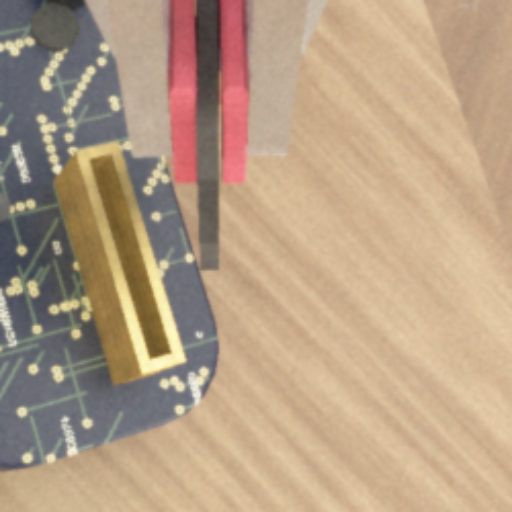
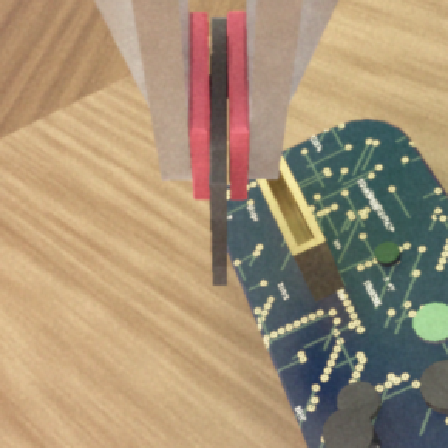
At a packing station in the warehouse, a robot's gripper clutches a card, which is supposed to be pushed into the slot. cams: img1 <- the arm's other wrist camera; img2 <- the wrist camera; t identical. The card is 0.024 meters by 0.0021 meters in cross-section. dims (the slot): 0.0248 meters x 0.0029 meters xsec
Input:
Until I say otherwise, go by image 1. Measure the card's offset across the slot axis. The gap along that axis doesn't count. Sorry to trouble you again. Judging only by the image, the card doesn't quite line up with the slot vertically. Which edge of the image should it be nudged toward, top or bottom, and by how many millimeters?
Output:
Bottom, 8.5 mm

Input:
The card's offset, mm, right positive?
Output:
7.5 mm

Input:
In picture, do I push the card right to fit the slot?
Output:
No

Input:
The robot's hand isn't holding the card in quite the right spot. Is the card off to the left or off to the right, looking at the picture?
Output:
It's off to the right.

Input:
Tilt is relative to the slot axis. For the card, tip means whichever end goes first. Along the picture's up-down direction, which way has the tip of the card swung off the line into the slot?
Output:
Downward

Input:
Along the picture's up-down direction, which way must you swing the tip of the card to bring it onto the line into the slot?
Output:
Upward

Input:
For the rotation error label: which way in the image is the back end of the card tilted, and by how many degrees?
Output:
Left, 18°

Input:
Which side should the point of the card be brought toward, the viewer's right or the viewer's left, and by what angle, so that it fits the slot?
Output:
The viewer's left, 18°

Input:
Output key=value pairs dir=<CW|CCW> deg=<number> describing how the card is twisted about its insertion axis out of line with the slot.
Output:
dir=CW deg=20

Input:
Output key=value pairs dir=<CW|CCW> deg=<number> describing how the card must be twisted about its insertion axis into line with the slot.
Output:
dir=CCW deg=20
